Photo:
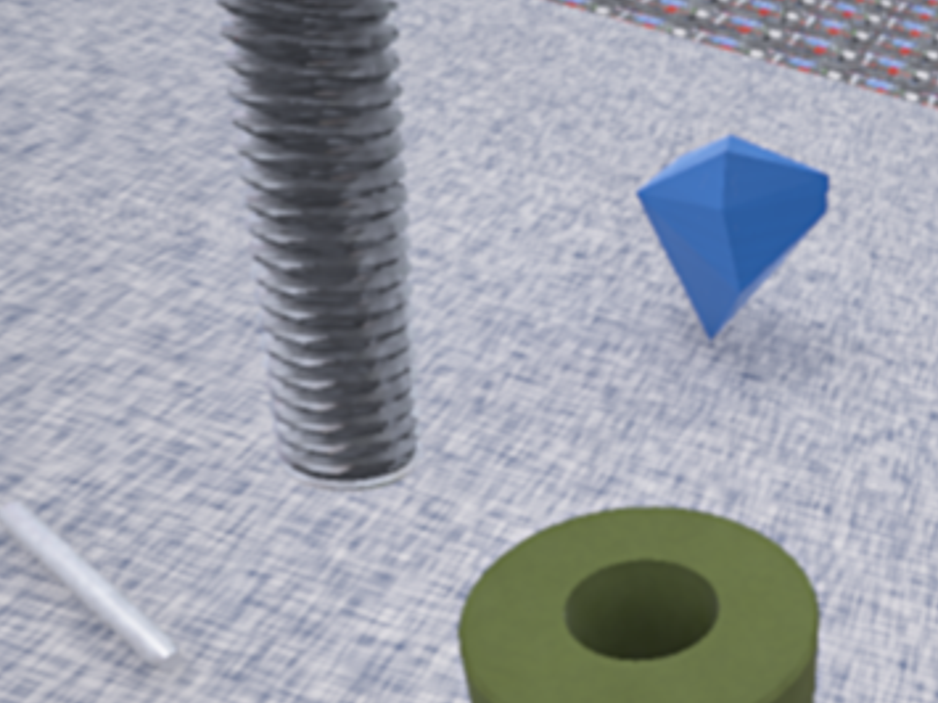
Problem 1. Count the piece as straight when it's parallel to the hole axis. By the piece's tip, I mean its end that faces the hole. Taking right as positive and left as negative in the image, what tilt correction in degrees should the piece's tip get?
8°
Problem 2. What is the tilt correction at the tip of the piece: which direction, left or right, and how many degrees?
Right, 8°
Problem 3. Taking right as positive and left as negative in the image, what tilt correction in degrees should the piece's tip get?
8°
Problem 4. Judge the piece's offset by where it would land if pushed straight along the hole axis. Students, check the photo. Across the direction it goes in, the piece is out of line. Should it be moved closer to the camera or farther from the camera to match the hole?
Closer
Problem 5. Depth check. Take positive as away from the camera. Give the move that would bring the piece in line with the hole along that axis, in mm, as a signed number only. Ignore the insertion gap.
-17.9
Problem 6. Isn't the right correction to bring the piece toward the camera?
Yes
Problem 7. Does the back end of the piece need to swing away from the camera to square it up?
No
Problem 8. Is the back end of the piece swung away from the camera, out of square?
Yes
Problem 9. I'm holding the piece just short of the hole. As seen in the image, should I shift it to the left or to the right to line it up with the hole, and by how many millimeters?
To the right, 17.7 mm
